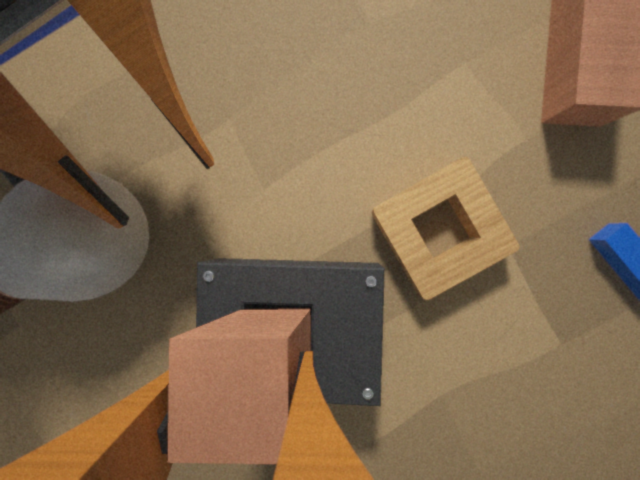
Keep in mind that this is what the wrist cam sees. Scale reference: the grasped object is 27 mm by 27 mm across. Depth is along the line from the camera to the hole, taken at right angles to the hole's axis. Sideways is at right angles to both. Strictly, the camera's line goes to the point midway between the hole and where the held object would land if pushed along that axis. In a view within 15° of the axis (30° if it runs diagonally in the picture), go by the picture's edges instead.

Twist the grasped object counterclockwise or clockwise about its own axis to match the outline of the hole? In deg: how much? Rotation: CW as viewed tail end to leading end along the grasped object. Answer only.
3 degrees clockwise
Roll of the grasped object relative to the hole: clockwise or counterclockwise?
Counterclockwise
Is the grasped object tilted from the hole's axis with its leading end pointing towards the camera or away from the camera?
Away
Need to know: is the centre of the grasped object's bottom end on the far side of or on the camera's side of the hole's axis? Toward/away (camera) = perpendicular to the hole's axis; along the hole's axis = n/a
Camera's side
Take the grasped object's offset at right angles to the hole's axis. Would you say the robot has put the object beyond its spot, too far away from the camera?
No
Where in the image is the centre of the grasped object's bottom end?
(275, 345)
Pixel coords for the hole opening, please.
(276, 339)
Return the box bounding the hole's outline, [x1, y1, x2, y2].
[241, 304, 311, 375]
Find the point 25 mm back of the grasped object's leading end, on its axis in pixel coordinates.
(261, 361)
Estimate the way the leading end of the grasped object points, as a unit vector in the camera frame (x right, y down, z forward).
[0.06, 0.07, 1.00]
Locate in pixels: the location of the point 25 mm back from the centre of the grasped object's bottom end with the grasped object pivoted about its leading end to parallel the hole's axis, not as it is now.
(261, 369)
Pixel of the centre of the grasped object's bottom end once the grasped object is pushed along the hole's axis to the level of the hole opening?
(280, 336)
